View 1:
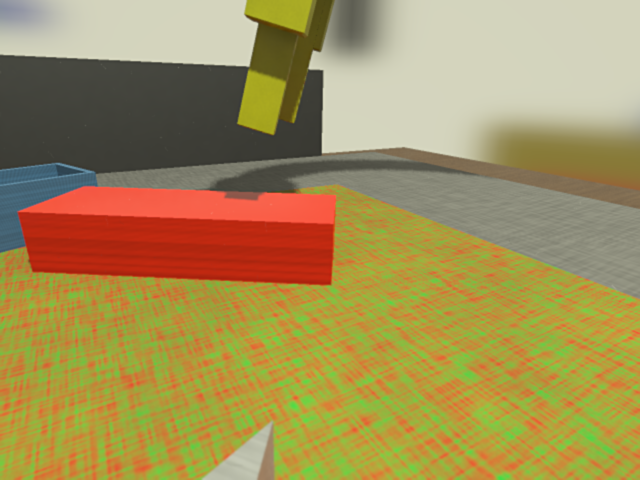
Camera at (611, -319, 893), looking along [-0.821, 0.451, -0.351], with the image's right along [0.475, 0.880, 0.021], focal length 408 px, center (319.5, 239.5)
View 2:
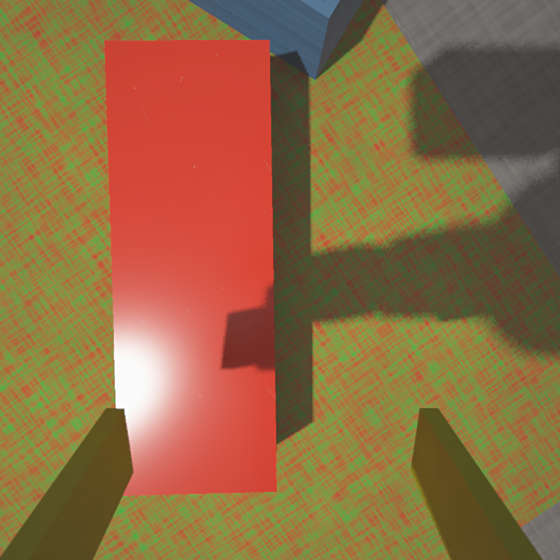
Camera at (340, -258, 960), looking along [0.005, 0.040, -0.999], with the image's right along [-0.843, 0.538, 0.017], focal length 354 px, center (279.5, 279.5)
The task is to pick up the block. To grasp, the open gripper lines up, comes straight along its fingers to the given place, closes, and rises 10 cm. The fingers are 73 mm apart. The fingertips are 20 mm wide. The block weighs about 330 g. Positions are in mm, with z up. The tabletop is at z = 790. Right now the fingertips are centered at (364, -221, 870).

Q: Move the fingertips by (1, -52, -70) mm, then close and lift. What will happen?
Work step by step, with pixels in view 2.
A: Open fingertips: (127, 269) and (290, 270)
Their height above the table: 10 mm
Way in: clear.
The fingers overlap it by 30 mm from their tips.
Width at the pads: 60 mm
Once gripped, the pads press on it head-on.
Weight: about 330 g
Center of mass: (202, 271)
The pads can hold that.
Answer: It's held firmly, and lifts cleanly.

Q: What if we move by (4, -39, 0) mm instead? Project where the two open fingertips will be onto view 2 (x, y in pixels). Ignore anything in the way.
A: (31, 318) and (321, 319)

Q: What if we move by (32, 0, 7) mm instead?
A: (2, 528) and (312, 526)

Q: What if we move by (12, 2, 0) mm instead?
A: (95, 471) and (379, 470)

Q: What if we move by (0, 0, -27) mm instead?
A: (163, 400) and (382, 400)

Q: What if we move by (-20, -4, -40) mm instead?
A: (213, 348) and (411, 348)

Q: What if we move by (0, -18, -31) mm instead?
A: (138, 352) and (351, 352)

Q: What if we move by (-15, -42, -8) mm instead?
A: (103, 270) and (369, 272)
